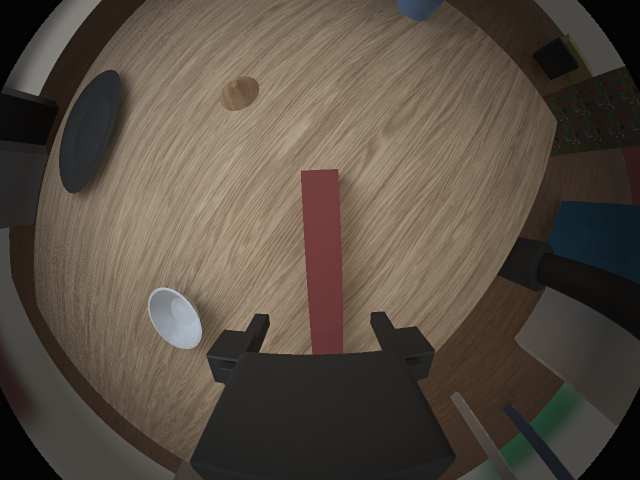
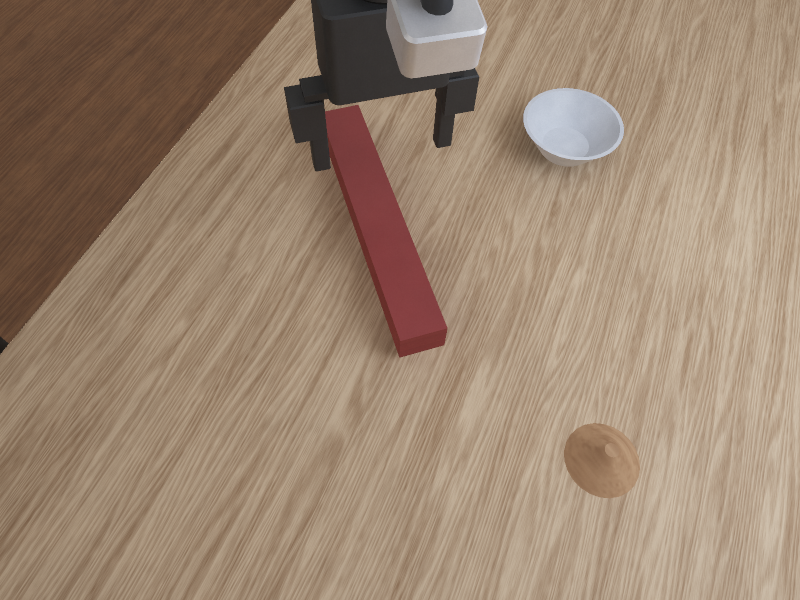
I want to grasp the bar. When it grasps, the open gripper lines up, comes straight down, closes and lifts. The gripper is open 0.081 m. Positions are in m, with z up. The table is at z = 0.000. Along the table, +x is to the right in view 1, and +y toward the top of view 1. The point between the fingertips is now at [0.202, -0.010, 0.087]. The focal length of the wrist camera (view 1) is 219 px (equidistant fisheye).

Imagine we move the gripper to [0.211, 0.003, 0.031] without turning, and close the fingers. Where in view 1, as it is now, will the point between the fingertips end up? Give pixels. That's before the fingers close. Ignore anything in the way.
[328, 281]

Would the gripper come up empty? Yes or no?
Yes

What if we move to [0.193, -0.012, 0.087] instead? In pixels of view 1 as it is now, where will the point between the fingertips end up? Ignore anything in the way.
[309, 320]

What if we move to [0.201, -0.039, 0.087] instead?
[319, 347]

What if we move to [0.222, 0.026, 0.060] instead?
[343, 267]

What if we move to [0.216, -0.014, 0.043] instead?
[333, 301]
